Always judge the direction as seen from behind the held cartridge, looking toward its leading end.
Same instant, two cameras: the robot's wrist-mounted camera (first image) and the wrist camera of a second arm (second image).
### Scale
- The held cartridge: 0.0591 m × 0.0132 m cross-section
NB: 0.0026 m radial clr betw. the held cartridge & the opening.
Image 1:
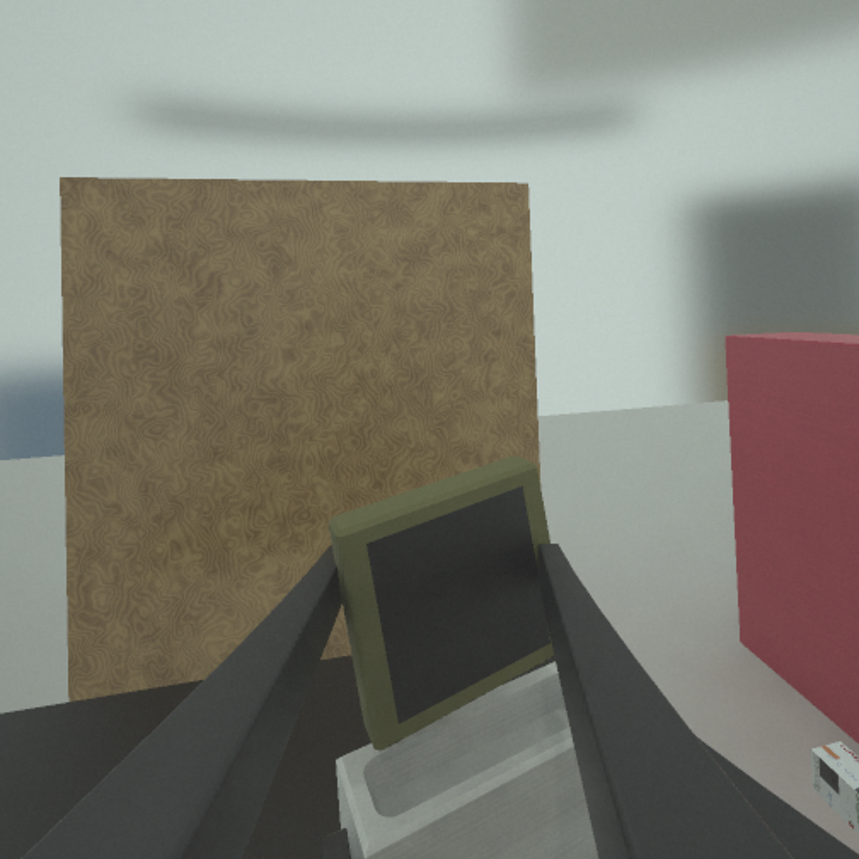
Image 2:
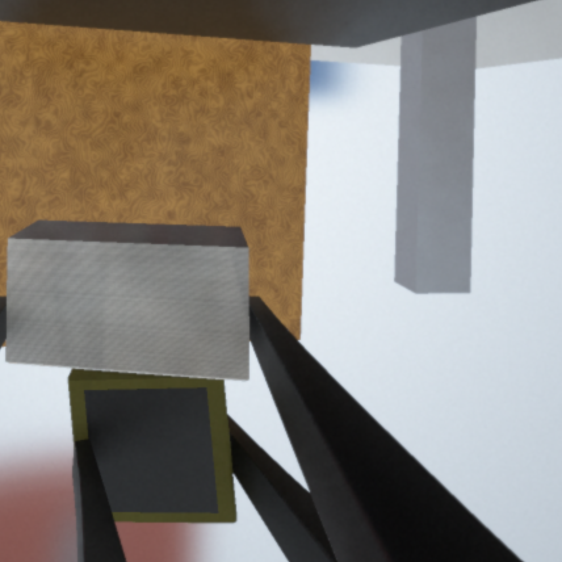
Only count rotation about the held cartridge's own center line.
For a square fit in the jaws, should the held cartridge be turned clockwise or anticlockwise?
Clockwise

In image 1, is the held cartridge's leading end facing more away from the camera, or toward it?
Away
